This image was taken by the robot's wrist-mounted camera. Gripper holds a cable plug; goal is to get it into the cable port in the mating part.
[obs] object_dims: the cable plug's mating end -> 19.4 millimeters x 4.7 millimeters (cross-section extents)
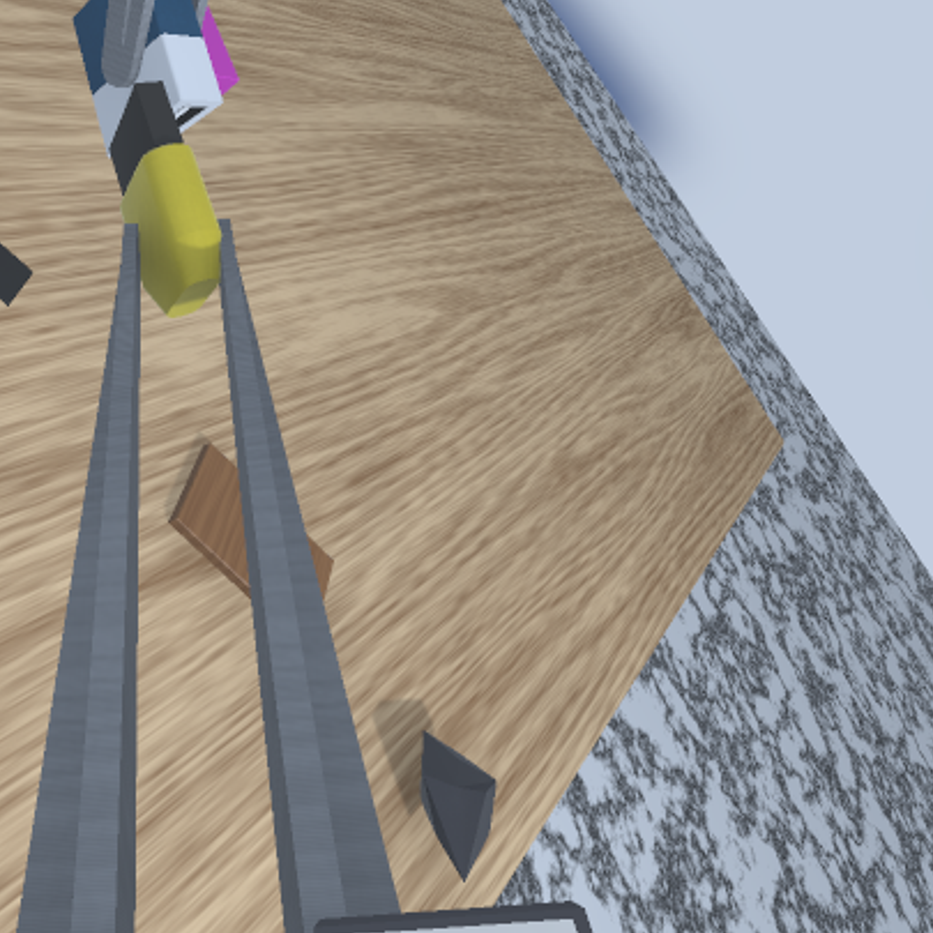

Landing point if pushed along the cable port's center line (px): (131, 106)
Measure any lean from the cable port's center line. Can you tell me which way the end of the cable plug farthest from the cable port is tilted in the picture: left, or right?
Right
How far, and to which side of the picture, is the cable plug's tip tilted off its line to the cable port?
2° to the left
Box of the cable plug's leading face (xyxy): [108, 79, 162, 148]
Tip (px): (133, 115)
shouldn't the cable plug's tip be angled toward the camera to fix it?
yes
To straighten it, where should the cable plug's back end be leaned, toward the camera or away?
It should be leaned away from the camera.
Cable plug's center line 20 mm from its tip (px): (168, 222)
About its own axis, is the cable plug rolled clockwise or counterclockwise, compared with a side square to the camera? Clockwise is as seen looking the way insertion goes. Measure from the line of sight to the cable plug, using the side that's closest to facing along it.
Clockwise
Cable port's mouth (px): (163, 130)
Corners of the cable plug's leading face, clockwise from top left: (134, 82), (162, 79), (133, 145), (108, 148)
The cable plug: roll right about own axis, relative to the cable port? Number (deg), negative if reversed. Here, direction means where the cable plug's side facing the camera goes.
-17
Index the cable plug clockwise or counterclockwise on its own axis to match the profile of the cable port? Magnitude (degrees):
17 degrees clockwise
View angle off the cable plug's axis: 60 degrees
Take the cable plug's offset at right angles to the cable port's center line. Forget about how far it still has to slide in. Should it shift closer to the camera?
No
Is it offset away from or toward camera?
Toward
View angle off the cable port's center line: 71 degrees
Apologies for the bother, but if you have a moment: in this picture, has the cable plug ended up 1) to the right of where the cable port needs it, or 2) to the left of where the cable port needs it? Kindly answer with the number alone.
2
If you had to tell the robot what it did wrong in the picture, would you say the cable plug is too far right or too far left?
I'd say it's too far left.
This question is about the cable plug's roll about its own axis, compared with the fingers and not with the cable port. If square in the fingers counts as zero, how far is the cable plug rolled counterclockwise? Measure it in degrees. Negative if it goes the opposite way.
-18
